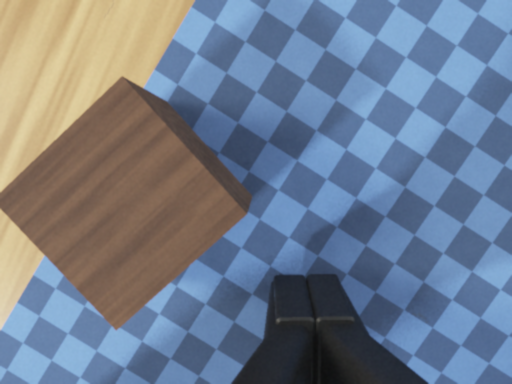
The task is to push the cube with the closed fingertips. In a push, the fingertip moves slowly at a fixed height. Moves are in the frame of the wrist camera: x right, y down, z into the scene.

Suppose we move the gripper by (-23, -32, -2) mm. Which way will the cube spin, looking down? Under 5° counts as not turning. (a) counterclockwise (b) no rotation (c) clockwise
a

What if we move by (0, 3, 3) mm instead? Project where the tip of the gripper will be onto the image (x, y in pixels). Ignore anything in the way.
(304, 328)
